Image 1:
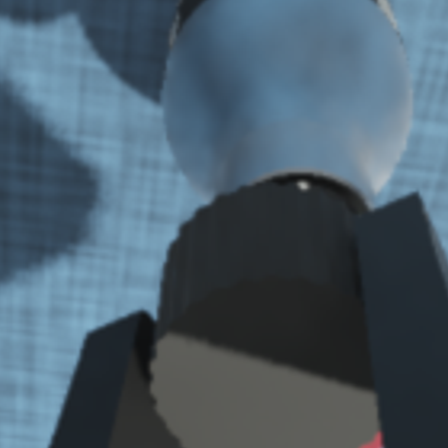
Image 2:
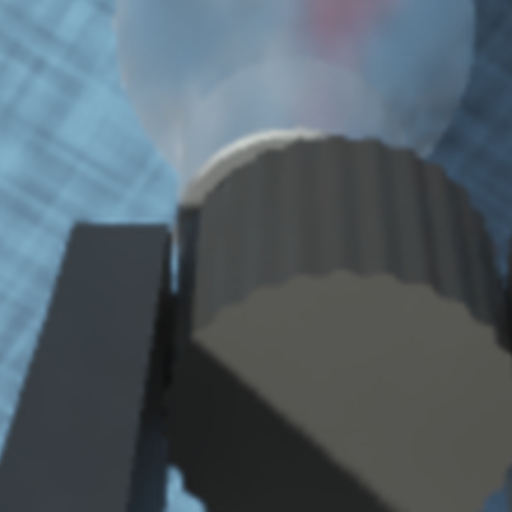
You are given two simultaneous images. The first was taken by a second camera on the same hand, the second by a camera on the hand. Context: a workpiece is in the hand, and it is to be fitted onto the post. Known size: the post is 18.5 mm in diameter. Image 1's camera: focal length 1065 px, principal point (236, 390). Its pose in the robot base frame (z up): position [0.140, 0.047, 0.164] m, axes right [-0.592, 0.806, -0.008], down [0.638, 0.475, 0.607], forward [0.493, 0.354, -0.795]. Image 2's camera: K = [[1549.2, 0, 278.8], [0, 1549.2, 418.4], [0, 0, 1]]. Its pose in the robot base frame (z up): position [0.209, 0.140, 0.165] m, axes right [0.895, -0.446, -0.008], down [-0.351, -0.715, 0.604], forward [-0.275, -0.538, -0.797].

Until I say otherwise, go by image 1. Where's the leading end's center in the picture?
(272, 282)
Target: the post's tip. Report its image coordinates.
(297, 247)
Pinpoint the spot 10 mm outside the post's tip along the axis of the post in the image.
(301, 297)
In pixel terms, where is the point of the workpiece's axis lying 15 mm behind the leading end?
(275, 367)
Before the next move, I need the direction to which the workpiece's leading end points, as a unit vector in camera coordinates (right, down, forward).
[0.01, -0.61, 0.79]
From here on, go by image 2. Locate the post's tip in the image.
(294, 242)
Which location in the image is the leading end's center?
(336, 279)
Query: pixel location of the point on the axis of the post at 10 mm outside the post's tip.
(294, 315)
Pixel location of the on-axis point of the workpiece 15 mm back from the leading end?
(341, 401)
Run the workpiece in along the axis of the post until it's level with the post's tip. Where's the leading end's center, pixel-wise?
(335, 243)
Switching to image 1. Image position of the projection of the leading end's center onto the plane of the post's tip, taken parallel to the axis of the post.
(271, 258)
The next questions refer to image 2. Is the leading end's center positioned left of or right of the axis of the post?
right
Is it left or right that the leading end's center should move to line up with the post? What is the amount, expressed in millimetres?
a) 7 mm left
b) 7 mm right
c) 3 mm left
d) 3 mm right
c
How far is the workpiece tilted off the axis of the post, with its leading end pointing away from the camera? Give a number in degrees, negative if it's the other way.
0
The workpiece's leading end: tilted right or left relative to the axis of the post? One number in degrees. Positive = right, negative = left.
0
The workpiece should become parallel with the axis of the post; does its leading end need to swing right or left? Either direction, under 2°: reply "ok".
ok
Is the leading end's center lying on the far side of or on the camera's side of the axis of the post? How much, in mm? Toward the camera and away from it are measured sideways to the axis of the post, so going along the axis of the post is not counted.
0 mm
